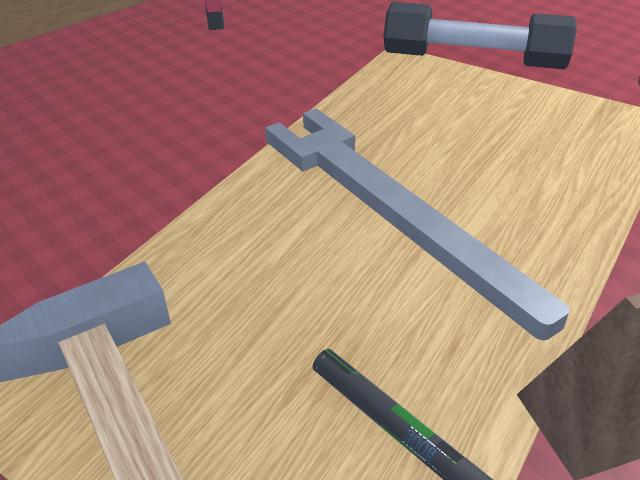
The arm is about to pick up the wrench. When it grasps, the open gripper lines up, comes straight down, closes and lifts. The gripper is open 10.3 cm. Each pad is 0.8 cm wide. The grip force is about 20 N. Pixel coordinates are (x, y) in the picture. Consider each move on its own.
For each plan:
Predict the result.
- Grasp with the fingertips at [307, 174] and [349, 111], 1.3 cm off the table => It slips out of the fingers as they lift.
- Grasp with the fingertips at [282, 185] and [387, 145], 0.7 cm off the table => It swings in the fingers, since they grip too far from its center of mass.
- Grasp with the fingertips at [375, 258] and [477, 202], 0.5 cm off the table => It swings in the fingers, since they grip too far from its center of mass.
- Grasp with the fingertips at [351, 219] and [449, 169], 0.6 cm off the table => It's held firmly, and lifts cleanly.
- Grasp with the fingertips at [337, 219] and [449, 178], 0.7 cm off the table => It's held firmly, and lifts cleanly.
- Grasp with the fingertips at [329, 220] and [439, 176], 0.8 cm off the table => It's held firmly, and lifts cleanly.
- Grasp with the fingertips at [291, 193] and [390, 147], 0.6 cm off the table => It swings in the fingers, since they grip too far from its center of mass.
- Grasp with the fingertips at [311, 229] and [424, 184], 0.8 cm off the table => It's held firmly, and lifts cleanly.
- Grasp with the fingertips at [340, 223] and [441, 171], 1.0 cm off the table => It's held firmly, and lifts cleanly.
